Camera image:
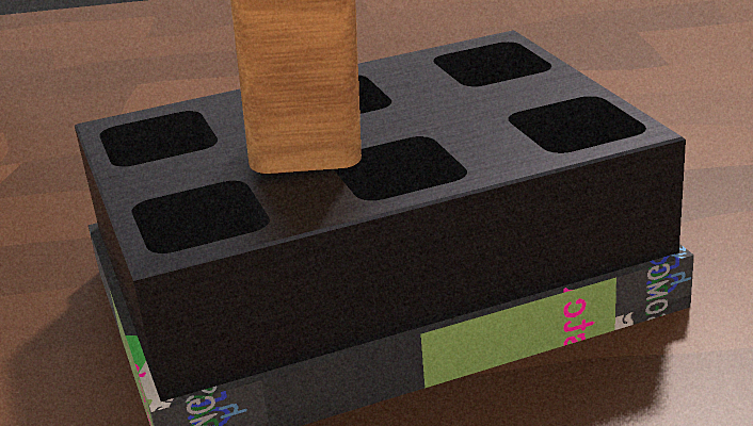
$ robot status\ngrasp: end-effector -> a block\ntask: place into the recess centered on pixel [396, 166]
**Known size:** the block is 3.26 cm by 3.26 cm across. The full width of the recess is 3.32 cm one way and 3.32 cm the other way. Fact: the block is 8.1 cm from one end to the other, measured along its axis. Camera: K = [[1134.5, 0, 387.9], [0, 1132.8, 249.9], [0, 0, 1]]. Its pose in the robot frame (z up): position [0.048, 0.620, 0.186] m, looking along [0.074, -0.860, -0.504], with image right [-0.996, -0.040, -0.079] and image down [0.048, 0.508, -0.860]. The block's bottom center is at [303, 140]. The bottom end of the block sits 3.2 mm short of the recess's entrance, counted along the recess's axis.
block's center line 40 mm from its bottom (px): [294, 18]
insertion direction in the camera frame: [0.08, 0.86, 0.50]
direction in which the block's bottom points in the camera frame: [0.02, 0.78, 0.63]
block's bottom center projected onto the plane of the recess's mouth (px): [304, 150]
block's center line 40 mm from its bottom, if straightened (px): [287, 10]
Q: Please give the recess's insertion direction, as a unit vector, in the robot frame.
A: [0.00, 0.00, -1.00]
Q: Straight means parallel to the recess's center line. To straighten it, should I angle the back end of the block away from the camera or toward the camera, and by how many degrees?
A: Away from the camera, 9 degrees
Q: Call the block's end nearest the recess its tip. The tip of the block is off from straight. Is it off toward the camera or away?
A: away
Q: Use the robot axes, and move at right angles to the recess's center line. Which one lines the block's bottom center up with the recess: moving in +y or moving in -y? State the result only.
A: +y
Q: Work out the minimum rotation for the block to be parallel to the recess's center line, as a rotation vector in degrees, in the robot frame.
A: [9, 4, 0]
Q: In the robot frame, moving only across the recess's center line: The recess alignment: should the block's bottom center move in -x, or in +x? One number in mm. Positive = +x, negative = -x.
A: -28
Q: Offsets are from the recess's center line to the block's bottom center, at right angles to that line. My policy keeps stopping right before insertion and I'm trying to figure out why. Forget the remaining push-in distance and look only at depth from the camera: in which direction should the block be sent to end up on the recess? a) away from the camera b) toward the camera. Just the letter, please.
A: b
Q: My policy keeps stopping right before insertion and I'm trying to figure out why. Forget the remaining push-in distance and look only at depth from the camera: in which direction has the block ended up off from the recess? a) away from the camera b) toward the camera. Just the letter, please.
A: a
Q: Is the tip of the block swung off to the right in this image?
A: No.
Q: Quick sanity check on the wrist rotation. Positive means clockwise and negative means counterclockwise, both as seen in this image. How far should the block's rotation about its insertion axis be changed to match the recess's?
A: -16°
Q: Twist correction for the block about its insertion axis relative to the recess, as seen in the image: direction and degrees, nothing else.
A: counterclockwise 16°
